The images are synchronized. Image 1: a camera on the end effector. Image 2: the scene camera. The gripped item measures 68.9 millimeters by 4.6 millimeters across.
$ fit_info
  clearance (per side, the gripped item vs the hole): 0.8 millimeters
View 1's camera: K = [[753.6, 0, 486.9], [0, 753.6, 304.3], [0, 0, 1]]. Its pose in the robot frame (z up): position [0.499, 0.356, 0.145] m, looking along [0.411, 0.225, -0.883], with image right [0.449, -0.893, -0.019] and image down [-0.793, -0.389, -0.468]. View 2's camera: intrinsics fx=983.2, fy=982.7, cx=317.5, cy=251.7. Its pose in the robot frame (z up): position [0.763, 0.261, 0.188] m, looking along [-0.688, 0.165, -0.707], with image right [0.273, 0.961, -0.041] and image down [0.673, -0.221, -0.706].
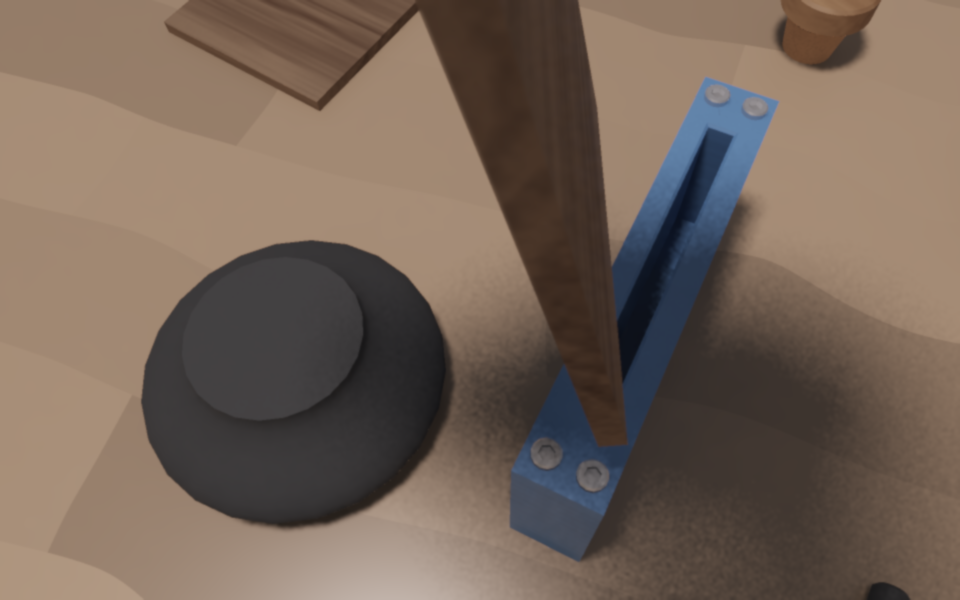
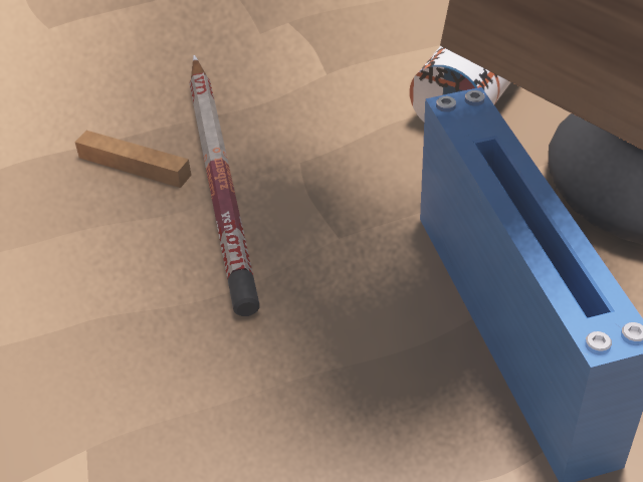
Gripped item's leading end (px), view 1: [597, 258]
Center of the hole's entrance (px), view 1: [669, 244]
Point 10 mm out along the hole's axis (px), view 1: [678, 217]
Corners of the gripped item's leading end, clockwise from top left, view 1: [574, 112], [597, 108], [627, 445], [598, 447]
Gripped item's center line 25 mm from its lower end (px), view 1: [578, 175]
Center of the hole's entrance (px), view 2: [537, 218]
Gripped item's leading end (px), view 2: [541, 93]
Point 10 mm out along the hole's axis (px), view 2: [541, 189]
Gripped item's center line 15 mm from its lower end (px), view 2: [555, 41]
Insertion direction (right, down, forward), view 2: [0.04, 0.71, 0.71]
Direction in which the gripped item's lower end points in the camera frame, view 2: [-0.12, 0.80, 0.58]
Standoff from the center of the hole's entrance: 22.1 mm
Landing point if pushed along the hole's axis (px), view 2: [531, 157]
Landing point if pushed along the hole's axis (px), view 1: [586, 314]
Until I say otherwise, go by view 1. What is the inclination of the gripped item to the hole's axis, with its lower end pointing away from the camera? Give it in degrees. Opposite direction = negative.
5
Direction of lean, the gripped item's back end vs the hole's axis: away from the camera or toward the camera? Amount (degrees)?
5 degrees toward
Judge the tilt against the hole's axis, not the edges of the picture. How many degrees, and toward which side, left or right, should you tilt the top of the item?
12 degrees, right
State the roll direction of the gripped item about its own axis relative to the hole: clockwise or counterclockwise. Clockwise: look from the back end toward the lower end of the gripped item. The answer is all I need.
Counterclockwise
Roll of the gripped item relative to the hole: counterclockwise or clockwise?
Counterclockwise
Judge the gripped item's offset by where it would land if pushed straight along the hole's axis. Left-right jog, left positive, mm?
-12.4 mm
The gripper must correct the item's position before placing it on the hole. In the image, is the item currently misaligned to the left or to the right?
To the left
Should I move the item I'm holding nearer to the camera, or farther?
I should move it farther.
